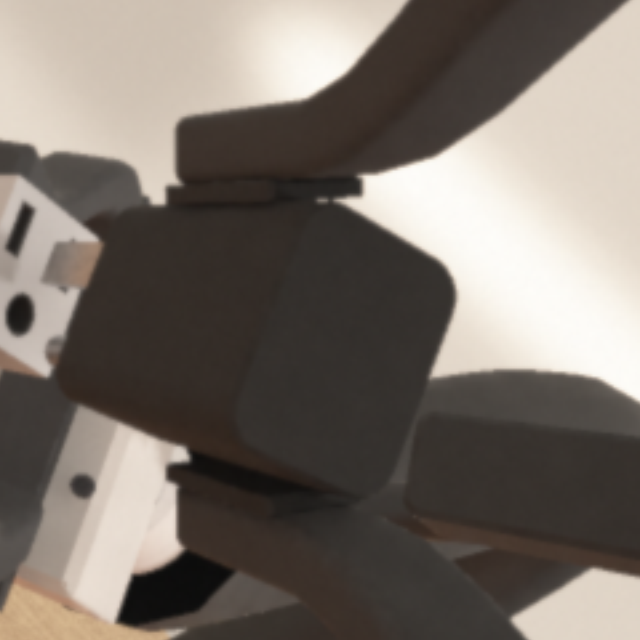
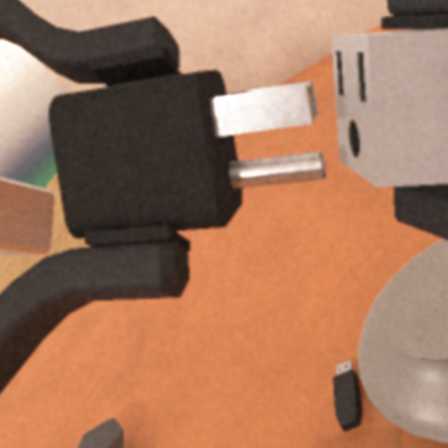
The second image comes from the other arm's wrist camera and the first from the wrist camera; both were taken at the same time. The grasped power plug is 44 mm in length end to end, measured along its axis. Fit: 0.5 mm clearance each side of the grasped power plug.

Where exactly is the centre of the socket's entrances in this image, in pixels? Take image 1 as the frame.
[33, 278]
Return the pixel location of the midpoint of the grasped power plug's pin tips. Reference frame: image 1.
[71, 313]
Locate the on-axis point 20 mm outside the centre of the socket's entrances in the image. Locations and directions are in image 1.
[156, 290]
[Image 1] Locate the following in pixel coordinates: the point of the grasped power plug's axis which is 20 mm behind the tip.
[172, 327]
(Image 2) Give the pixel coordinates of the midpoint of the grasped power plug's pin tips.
[318, 130]
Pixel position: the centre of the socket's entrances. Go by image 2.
[352, 104]
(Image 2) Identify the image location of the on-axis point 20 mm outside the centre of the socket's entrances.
[234, 112]
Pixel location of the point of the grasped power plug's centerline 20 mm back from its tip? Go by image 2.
[203, 145]
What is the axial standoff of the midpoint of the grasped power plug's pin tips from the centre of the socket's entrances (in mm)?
6.4 mm
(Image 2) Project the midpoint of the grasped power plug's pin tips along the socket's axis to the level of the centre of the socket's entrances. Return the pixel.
[358, 128]
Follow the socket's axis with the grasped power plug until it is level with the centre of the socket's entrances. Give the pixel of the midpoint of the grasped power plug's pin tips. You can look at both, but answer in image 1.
[35, 308]
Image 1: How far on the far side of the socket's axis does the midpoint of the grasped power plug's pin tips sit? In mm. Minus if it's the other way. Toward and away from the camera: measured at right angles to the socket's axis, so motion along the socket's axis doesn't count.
+1.2
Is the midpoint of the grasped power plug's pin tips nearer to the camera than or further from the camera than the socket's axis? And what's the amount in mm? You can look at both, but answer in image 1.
further, 1.2 mm
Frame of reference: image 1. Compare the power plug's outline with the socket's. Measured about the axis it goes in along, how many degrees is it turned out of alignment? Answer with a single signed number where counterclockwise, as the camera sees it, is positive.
+3.3 degrees
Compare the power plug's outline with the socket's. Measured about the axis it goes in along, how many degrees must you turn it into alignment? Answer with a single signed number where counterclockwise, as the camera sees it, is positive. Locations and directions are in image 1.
-3.3 degrees
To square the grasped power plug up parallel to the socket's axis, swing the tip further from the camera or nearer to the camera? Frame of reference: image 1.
nearer
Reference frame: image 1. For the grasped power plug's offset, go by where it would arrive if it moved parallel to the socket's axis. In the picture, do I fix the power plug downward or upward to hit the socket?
Fix it upward in the picture.
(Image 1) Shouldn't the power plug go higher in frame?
Yes
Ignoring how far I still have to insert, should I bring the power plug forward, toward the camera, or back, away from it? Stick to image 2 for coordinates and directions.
I should bring it back.
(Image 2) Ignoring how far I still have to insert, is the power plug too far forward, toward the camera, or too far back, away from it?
It's too far forward.
